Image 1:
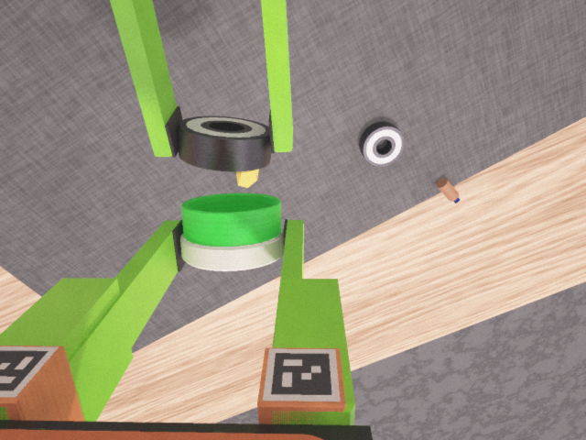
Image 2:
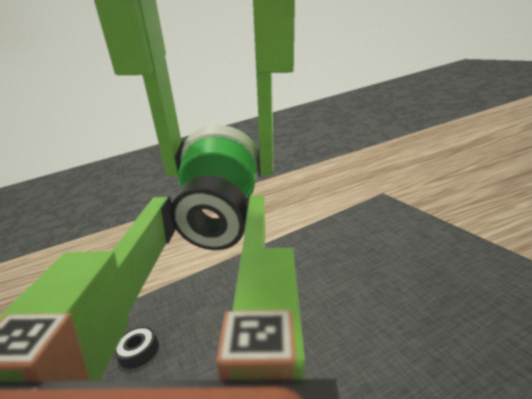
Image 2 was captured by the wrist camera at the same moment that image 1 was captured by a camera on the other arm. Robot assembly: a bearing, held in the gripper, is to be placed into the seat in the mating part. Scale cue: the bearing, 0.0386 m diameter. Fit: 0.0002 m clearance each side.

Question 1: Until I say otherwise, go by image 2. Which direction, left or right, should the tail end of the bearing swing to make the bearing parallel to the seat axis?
right

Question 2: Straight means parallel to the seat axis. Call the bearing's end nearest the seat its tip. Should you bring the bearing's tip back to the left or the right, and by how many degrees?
The left, 10.1°

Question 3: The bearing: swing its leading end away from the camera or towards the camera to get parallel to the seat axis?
towards

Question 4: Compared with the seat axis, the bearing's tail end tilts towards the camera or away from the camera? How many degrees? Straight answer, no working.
8.7° towards
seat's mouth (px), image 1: (231, 201)
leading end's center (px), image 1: (225, 156)
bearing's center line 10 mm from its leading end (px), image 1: (226, 133)
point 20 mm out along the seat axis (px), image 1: (229, 156)
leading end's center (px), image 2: (214, 206)
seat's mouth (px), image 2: (216, 182)
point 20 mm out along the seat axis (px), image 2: (211, 208)
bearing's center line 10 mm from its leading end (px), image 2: (208, 218)
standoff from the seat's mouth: 20 mm
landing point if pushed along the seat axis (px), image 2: (218, 180)
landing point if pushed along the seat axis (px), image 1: (227, 202)
